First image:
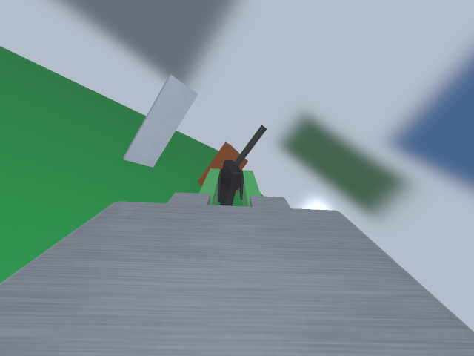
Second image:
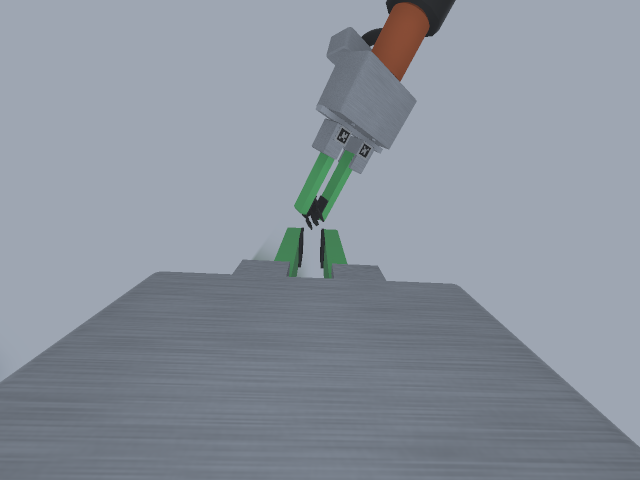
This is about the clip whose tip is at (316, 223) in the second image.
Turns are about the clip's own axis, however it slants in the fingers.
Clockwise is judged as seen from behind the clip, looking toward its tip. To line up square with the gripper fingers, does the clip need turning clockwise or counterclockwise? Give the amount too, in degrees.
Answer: 23° clockwise
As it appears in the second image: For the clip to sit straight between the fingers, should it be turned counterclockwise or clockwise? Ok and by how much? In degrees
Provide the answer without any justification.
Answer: 23° counterclockwise
